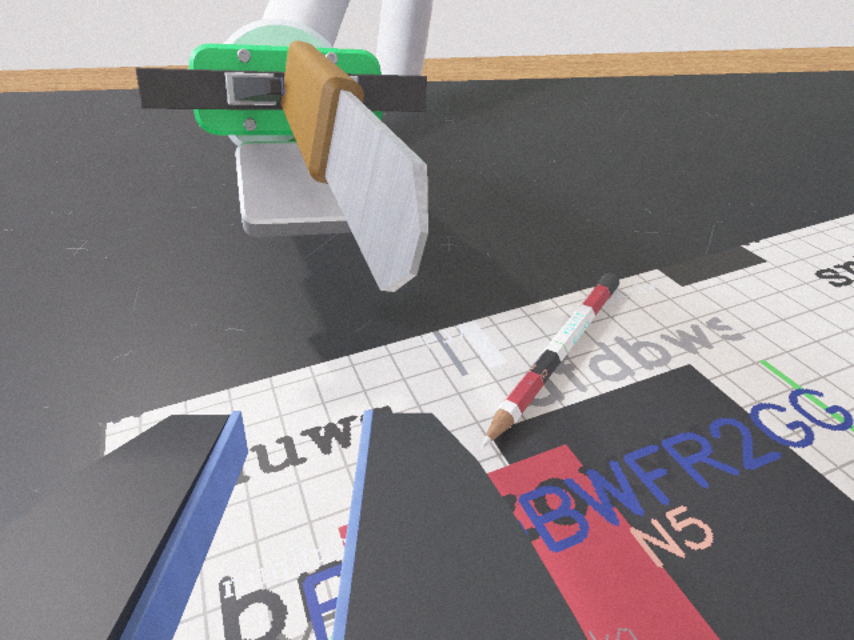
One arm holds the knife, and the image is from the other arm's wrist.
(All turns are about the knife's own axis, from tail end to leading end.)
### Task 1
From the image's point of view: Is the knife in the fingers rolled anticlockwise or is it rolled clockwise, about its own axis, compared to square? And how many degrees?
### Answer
Clockwise, 12°
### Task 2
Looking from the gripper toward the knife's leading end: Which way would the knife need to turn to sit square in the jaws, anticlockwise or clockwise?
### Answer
Clockwise
